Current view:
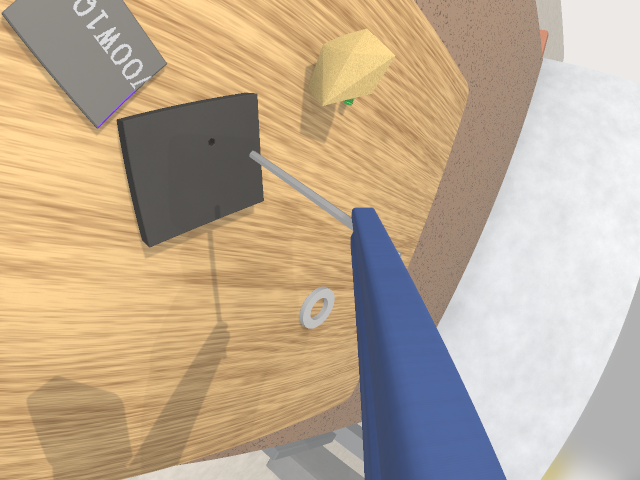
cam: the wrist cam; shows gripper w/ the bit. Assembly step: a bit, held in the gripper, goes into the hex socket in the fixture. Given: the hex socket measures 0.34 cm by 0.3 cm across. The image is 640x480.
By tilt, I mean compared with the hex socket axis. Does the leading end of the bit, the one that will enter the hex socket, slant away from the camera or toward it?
toward
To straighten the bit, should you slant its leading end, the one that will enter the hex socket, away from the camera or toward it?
away
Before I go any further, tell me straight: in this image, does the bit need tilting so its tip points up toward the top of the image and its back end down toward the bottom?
No
